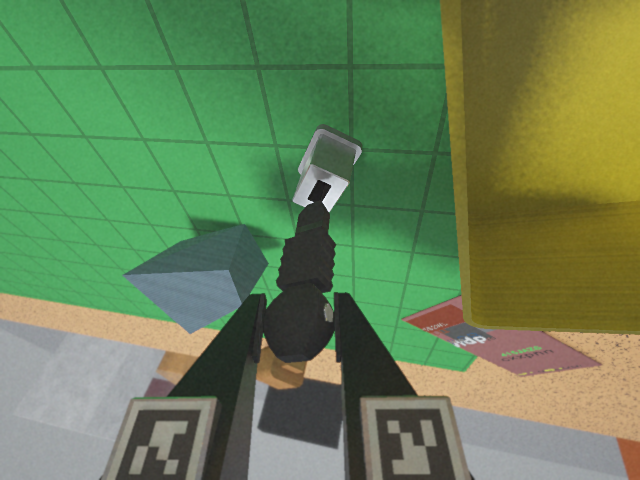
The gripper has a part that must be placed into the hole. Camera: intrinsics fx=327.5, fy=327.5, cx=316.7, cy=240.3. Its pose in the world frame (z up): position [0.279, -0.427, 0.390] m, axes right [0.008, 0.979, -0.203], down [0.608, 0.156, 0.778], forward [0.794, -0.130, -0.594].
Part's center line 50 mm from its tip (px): (296, 338)
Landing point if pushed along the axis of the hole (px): (319, 192)
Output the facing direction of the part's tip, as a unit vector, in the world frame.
[0.02, -0.11, -0.99]
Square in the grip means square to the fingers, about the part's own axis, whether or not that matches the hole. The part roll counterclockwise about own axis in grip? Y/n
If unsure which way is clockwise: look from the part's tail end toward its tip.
Yes
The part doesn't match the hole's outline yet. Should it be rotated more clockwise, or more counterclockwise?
It should be rotated more counterclockwise.
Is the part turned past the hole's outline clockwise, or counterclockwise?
clockwise
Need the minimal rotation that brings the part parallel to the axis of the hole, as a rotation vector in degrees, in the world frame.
[6, 1, 0]
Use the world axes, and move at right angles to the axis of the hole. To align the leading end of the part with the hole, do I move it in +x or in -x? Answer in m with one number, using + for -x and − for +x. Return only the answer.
-0.0001
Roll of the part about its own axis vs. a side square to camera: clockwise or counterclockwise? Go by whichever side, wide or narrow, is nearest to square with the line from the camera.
Counterclockwise
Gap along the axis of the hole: 0.0062 m
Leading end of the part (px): (315, 204)
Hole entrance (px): (319, 192)
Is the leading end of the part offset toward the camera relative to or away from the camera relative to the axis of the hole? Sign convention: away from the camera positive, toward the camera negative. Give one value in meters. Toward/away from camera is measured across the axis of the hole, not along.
-0.0001
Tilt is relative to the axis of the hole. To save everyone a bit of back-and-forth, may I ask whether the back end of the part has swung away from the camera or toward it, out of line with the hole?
Toward
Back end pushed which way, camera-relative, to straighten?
Away from the camera.
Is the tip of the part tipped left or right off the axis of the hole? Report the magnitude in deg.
Left, 6°
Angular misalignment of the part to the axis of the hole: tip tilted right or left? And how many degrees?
Left, 6°
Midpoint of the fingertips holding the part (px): (299, 296)
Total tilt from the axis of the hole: 6°
